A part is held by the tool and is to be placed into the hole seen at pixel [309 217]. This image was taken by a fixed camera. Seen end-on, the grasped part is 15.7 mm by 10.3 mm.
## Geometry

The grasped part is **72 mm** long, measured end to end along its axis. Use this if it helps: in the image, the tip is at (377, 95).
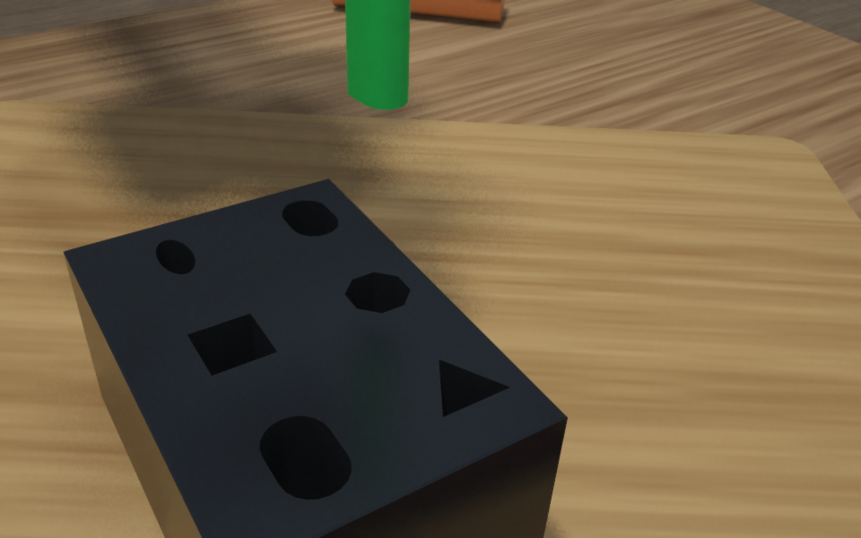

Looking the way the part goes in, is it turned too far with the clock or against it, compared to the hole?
Against it
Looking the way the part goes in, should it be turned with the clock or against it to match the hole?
With it
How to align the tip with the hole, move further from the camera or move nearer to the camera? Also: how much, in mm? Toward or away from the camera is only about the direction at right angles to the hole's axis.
Further, 7 mm
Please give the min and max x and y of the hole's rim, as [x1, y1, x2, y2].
[281, 199, 338, 235]
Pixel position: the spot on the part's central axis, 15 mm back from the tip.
(377, 31)
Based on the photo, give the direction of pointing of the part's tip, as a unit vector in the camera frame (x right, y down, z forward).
[-0.03, 0.81, 0.59]
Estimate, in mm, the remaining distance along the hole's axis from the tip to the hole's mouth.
37 mm
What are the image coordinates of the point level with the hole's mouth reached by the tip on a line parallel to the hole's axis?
(376, 231)
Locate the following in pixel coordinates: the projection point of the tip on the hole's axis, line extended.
(303, 82)
